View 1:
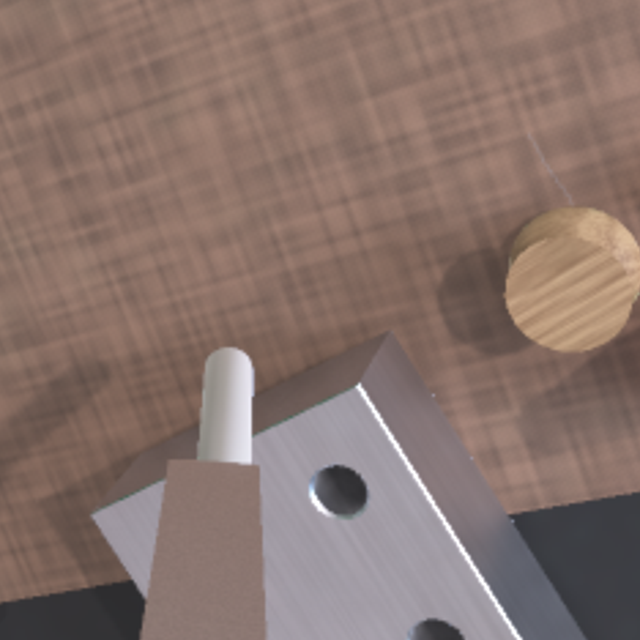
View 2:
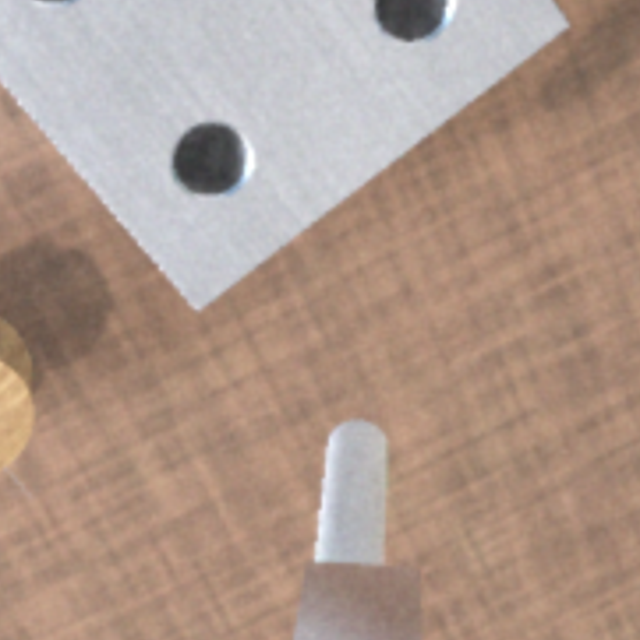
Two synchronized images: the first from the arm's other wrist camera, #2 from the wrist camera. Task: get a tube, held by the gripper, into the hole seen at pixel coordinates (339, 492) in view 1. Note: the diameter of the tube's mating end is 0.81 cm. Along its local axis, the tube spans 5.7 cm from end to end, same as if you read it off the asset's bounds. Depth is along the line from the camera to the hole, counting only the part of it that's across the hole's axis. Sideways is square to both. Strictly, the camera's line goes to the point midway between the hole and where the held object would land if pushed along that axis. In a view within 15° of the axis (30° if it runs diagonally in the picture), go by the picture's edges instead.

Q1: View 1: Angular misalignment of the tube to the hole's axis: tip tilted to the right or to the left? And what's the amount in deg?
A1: Left, 18°
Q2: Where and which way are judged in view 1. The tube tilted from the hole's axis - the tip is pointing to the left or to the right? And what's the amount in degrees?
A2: Left, 18°
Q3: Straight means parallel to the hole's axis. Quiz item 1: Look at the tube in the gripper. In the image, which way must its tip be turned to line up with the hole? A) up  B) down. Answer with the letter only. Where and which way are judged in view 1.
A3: B
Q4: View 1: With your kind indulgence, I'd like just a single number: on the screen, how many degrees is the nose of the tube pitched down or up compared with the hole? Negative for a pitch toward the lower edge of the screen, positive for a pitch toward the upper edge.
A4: +2°
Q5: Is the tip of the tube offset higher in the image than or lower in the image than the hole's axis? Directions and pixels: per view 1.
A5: Higher
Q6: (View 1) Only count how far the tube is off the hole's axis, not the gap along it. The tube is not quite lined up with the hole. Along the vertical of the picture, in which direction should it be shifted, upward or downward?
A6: Downward
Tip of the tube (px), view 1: [228, 366]
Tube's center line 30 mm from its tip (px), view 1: [225, 454]
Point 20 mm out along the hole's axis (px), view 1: [311, 544]
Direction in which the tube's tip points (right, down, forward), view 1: [0.07, -0.34, 0.94]
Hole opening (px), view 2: [211, 161]
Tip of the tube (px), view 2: [358, 444]
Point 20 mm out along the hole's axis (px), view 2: [241, 208]
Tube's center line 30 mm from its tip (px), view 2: [350, 554]
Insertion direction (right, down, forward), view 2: [-0.24, -0.36, 0.90]
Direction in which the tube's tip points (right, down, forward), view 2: [0.07, -0.34, 0.94]
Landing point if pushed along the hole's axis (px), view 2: [313, 369]
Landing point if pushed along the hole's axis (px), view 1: [270, 316]
